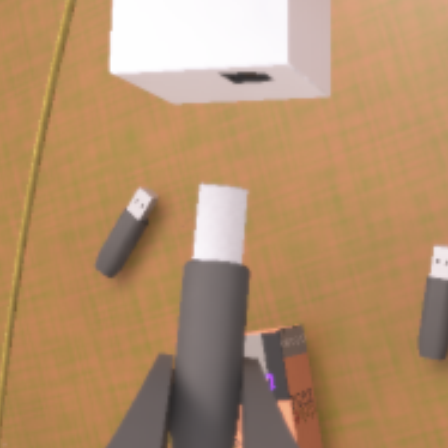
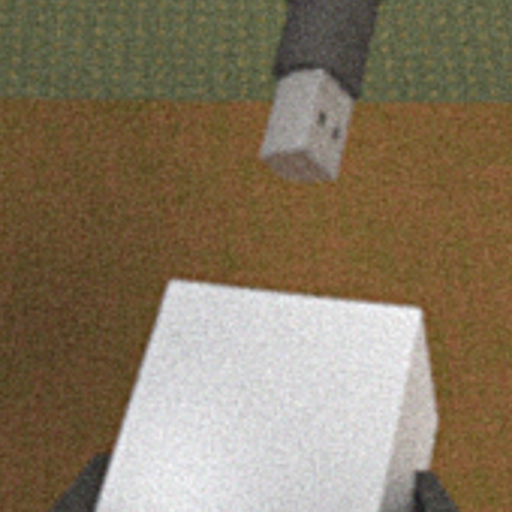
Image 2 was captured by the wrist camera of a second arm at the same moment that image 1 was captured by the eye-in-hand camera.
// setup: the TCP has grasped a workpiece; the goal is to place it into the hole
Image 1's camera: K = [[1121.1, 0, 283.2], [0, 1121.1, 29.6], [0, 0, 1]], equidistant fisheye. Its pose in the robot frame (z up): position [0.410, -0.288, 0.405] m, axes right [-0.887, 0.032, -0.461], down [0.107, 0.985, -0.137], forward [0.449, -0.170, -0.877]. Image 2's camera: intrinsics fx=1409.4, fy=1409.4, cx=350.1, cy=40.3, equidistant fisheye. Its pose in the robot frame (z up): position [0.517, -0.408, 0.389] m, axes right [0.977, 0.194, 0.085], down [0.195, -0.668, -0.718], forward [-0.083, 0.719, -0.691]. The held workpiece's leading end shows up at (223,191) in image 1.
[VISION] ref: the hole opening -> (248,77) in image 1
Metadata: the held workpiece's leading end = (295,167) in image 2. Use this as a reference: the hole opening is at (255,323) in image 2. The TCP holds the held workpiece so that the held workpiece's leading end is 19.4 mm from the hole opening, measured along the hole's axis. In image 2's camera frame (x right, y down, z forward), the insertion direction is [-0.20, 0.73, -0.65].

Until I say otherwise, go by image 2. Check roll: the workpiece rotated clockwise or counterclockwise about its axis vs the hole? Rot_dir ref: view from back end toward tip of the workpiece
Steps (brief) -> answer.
Across its tip, its midline runs from (271,169) to (319,165)
Matched to the hole, that would run from (267,164) to (323,170)
So it's rolled about 20° clockwise
=> Clockwise
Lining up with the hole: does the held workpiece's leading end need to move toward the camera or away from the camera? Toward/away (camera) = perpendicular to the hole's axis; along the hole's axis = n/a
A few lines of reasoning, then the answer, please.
Image 2: tip at (295,167), hole at (255,323)
Image 1: tip at (223,191), hole at (248,77)
Let g be the gap along the axis, d the offset away from image 2's camera, and s the offset to the right in image 2
s ≈ -0.6 mm
In image 2 it looks 20.3 mm out along the axis: 0.88 g - 0.48 d = 20.3
In image 1 it looks 17.8 mm out along the axis: 0.98 g + 0.17 d + 0.12 s = 17.8
Solving: g = 19.4 mm, d = -6.7 mm
=> Away
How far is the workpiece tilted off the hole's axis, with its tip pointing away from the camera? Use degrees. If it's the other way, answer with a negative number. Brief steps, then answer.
Tip at (295,167)
20 mm back along its center line: (327,36)
If it were straight, that would be at (328,50)
The difference has a component of 14.4 px toward the camera
At about 4.84 px/mm, that's 14.4 / 4.84 = 3.0 mm
Its back end leans asin(3.0 / 20) = 9° that way, so its tip points away from the camera
=> +9
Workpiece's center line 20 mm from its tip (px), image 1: (212,318)
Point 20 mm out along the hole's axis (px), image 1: (246,199)
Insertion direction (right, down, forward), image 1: [0.01, -0.97, 0.25]
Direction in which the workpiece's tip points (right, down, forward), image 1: [0.07, -0.92, 0.39]
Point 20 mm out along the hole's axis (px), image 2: (292,193)
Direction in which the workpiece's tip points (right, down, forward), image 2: [-0.19, 0.83, -0.53]
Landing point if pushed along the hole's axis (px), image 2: (258,296)
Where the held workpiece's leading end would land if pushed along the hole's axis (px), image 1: (226,69)
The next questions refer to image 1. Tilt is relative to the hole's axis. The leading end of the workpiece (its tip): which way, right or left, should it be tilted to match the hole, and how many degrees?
Left, 4°
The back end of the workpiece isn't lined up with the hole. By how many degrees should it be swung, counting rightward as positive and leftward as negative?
+4°
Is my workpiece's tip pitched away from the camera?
Yes.
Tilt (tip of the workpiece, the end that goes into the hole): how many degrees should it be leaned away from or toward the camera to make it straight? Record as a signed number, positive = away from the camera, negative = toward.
-8°
